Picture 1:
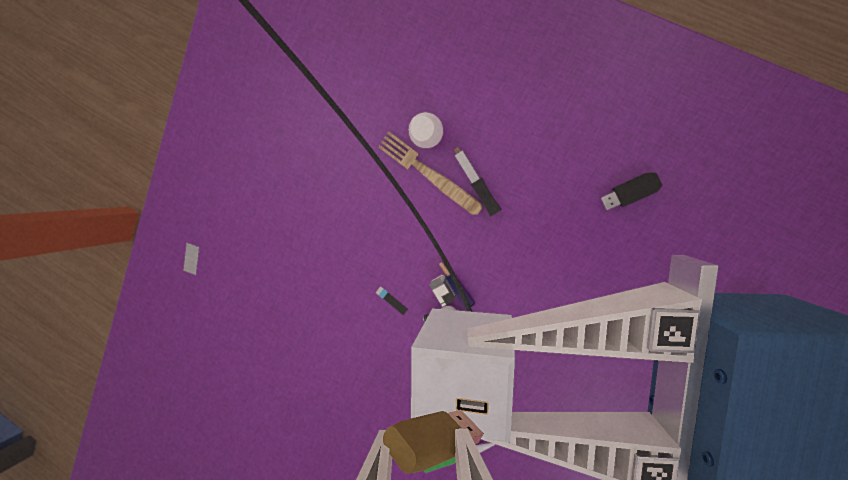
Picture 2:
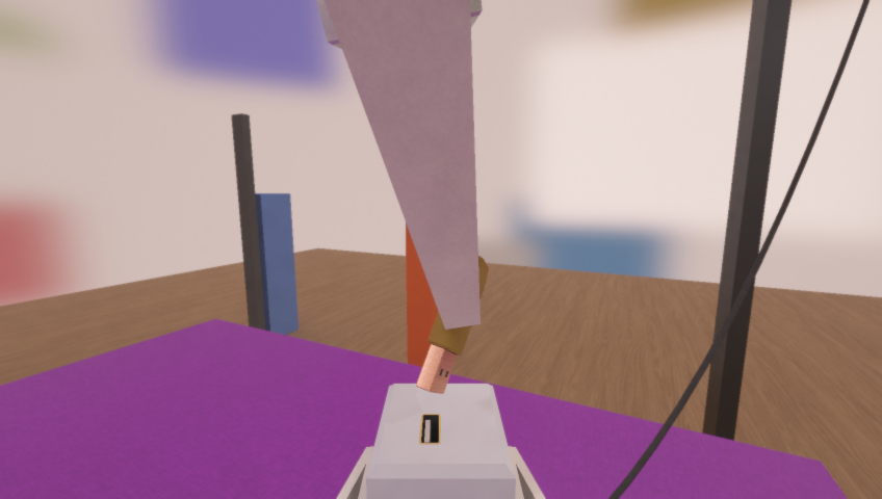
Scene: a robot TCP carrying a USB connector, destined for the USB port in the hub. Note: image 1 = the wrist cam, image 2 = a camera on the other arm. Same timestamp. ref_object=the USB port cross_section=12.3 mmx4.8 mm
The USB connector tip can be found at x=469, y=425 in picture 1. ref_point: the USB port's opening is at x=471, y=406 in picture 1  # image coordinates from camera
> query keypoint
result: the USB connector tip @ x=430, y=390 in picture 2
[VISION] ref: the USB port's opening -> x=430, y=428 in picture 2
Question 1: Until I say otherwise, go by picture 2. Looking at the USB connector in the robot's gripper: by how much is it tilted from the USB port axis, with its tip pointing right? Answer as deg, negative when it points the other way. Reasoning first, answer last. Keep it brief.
Tip at x=430, y=390
10 mm back along its center line: x=442, y=355
If it were straight, that would be at x=429, y=357
The difference has a component of 12.7 px right
At about 3.53 px/mm, that's 12.7 / 3.53 = 3.6 mm
Its rear end leans asin(3.6 / 10) = 21° that way, so its tip points left
Final answer: -21

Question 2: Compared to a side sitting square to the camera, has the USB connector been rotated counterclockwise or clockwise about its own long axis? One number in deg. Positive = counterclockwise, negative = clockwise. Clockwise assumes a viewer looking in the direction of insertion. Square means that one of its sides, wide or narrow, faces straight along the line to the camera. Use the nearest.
-20

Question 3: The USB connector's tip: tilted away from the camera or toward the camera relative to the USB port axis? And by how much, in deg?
toward, 27°

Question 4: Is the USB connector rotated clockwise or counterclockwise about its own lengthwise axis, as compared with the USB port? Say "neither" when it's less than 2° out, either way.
clockwise
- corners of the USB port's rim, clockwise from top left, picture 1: x=456, y=398, x=487, y=402, x=487, y=413, x=456, y=409
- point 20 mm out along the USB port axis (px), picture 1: x=467, y=440
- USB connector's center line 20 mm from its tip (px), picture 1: x=438, y=435
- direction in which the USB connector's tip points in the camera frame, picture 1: [0.60, 0.23, 0.77]
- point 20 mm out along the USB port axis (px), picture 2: x=430, y=364
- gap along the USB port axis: 11.9 mm
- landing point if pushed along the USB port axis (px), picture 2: x=430, y=428
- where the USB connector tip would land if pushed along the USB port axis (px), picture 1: x=471, y=406
